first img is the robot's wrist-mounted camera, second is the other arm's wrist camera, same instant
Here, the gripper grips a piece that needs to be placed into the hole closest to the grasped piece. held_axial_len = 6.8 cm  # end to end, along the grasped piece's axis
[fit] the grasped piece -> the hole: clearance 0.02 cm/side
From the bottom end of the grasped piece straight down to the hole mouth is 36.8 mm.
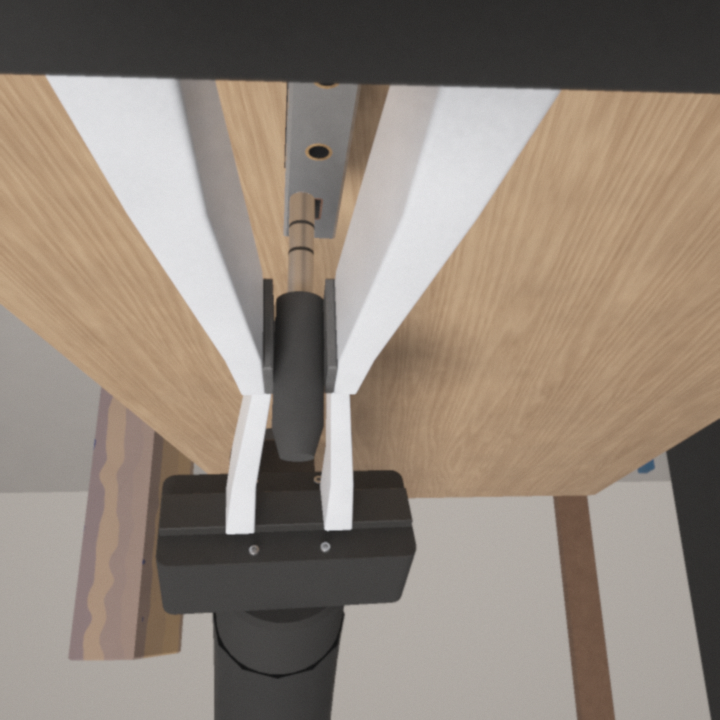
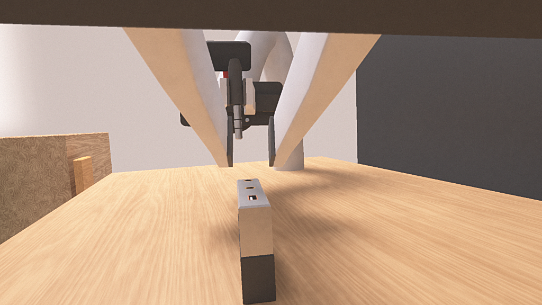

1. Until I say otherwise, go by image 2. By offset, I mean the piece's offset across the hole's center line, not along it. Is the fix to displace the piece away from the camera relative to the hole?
Yes
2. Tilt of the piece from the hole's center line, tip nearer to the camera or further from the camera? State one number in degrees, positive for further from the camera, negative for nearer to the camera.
-1.0
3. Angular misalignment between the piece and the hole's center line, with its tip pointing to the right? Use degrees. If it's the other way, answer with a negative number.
0.1
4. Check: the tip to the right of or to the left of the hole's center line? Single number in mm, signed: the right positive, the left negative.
-6
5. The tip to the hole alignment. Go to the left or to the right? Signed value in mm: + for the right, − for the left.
6
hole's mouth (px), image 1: (326, 77)
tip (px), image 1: (302, 196)
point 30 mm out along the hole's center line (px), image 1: (326, 170)
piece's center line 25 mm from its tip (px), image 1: (300, 283)
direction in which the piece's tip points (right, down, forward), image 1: [-0.01, -0.93, 0.37]
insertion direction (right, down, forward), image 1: [-0.01, -0.94, 0.35]
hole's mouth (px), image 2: (248, 180)
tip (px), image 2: (239, 139)
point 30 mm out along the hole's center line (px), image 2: (246, 146)
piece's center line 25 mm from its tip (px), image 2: (237, 110)
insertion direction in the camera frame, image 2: [0.04, 0.99, 0.09]
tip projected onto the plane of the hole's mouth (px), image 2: (241, 181)
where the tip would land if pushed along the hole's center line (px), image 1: (304, 81)
